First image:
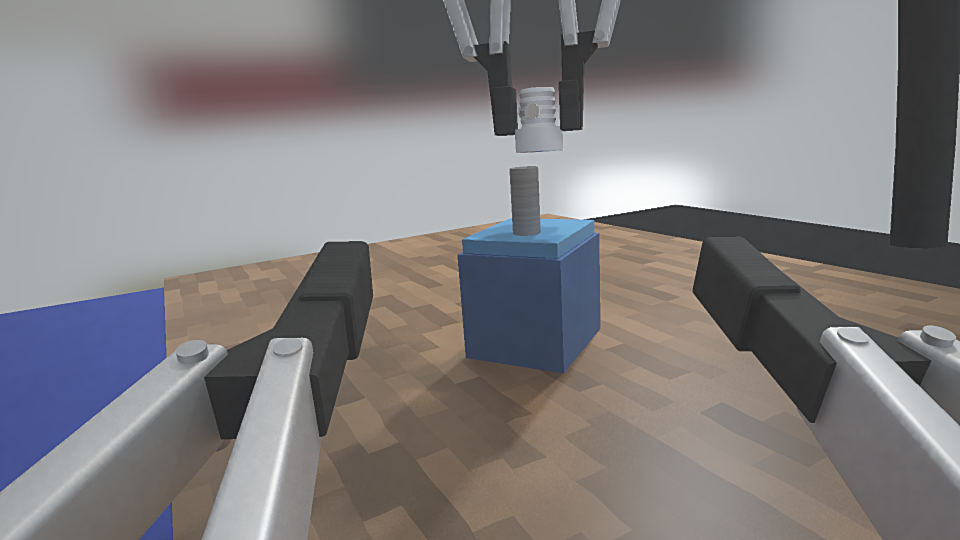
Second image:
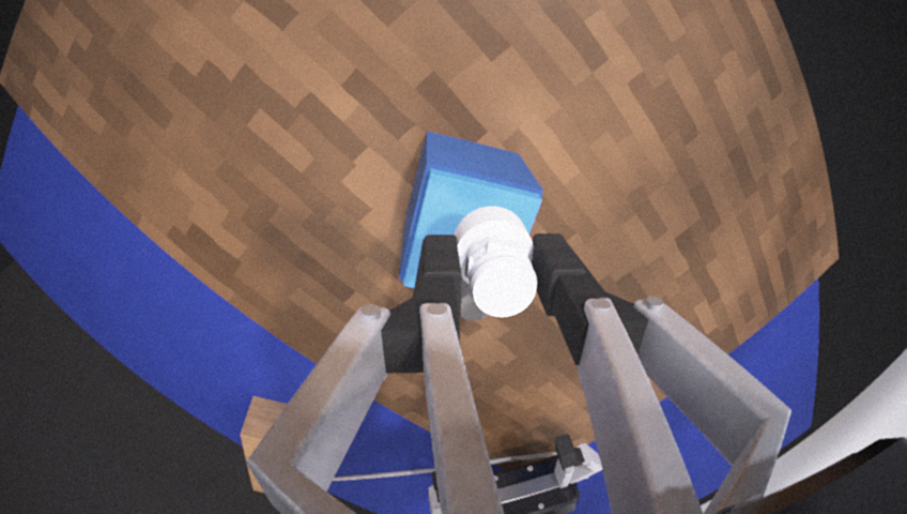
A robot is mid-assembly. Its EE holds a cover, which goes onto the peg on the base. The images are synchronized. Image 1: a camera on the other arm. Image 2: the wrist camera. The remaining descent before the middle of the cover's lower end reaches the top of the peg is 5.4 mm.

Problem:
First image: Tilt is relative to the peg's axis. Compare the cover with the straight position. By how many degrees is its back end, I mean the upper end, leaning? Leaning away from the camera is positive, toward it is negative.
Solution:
+4°
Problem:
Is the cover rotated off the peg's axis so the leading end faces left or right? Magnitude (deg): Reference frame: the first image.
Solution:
0°
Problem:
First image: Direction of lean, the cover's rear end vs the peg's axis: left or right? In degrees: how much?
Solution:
0°
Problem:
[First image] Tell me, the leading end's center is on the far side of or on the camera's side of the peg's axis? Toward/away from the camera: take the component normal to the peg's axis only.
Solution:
far side
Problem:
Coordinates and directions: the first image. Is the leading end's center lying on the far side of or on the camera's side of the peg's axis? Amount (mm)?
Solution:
far side, 33.3 mm
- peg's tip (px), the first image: (523, 167)
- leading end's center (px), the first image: (539, 151)
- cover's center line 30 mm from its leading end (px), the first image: (537, 95)
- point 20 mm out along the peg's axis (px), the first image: (521, 126)
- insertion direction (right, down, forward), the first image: [0.07, 0.96, 0.26]
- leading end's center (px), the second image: (490, 240)
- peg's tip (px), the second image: (474, 307)
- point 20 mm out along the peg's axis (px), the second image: (480, 340)
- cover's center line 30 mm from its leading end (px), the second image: (503, 284)
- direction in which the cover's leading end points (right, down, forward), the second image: [-0.05, -0.46, 0.89]
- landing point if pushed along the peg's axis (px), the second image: (488, 233)
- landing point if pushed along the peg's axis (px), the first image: (539, 161)
